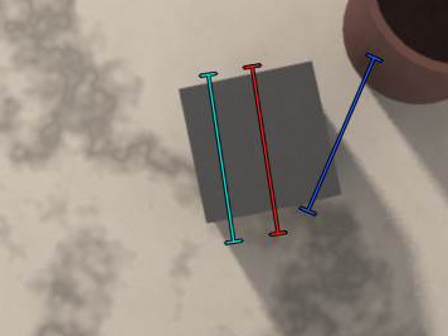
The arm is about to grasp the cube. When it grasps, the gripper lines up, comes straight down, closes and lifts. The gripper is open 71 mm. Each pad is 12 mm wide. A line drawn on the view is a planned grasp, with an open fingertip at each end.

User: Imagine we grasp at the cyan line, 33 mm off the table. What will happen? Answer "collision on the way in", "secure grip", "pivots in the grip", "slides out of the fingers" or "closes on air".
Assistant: secure grip
